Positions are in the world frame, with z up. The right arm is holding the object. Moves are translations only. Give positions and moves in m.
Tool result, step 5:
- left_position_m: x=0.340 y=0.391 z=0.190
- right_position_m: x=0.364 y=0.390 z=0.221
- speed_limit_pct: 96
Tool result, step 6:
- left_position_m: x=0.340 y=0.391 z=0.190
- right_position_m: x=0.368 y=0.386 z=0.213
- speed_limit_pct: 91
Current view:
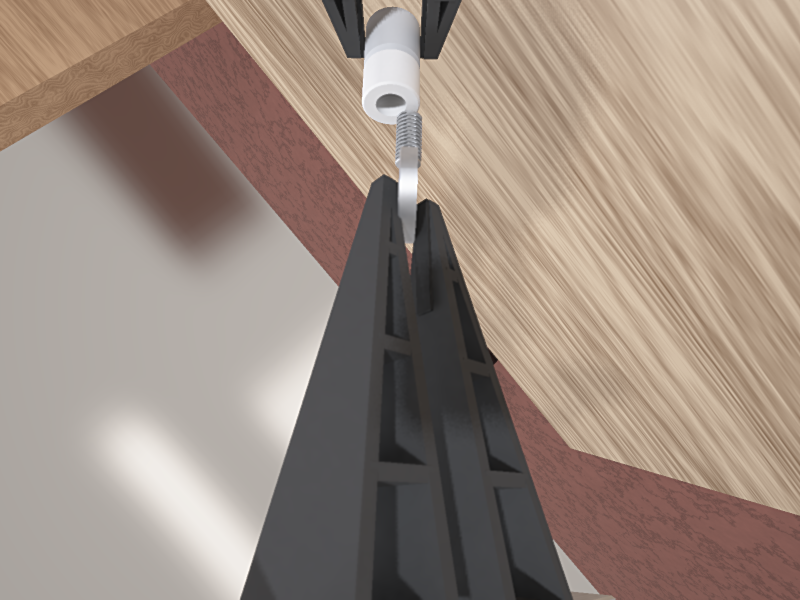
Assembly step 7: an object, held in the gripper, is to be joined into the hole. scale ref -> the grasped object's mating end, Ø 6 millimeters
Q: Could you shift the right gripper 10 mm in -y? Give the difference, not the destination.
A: x=0.000 y=-0.010 z=0.000
